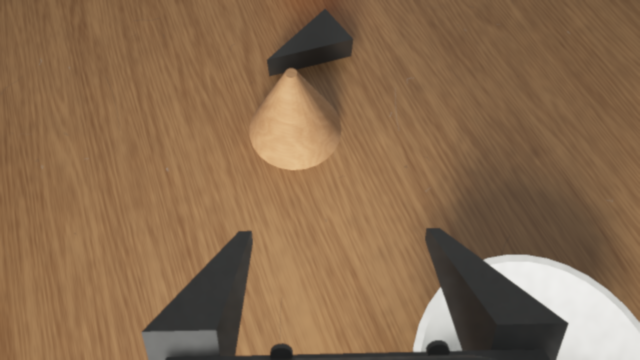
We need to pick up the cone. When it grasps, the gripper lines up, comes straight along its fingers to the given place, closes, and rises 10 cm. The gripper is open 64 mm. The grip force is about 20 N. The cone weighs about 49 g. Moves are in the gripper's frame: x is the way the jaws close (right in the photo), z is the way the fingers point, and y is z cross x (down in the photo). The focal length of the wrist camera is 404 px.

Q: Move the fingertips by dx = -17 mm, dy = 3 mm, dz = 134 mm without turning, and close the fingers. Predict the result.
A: It slips out of the fingers as they lift.

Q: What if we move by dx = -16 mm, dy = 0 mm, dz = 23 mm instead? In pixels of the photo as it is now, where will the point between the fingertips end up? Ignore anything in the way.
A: (298, 205)

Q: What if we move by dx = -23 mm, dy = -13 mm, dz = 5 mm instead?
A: (274, 197)
